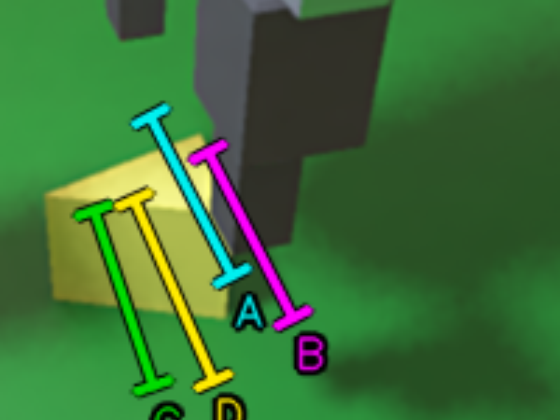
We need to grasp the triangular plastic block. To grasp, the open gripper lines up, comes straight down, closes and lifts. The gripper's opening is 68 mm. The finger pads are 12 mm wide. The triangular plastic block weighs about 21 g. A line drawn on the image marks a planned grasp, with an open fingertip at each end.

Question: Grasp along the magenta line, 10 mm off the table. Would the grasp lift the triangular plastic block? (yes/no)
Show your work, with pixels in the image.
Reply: Open fingertips: [208, 152] and [292, 318]
Way in: clear.
Between the pads: nothing. They close 5 mm to the side of it.
Answer: no
